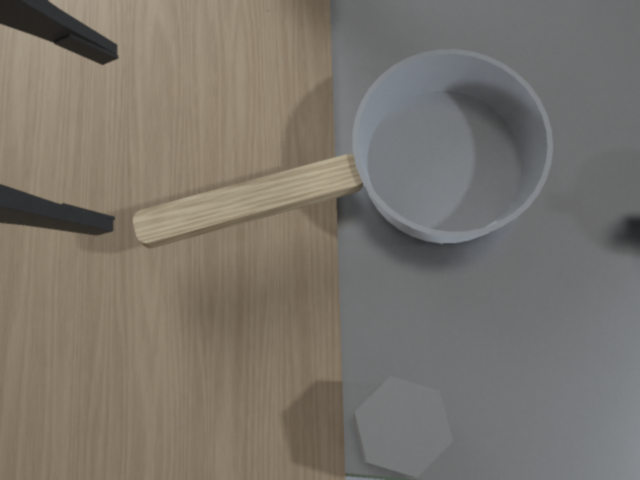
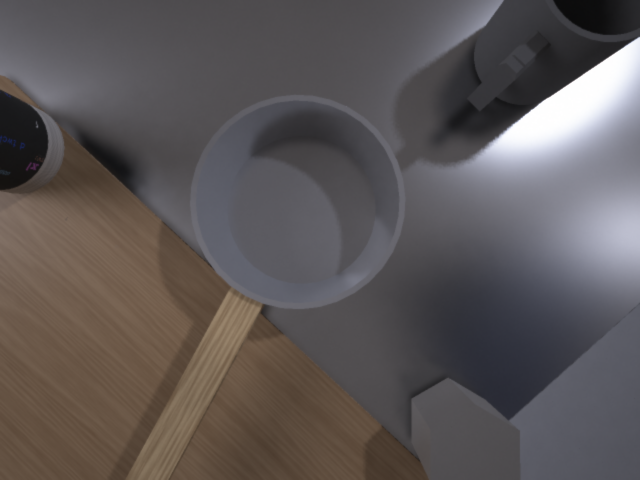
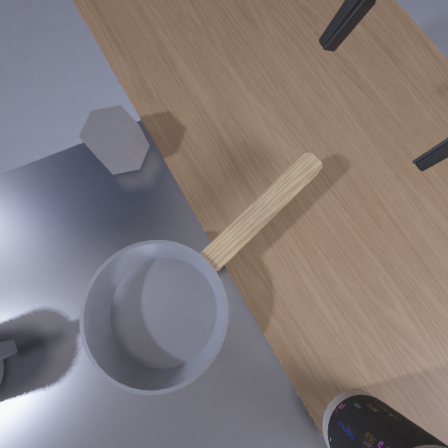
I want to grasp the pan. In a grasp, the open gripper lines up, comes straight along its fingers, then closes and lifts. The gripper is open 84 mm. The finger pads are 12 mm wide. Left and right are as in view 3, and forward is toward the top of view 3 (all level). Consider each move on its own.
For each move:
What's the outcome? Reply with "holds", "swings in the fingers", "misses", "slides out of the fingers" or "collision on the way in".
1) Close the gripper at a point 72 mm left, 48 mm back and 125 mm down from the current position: swings in the fingers
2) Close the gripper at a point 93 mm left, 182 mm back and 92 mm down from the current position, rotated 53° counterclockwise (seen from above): misses
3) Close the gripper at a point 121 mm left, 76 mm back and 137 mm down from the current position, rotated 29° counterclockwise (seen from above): holds
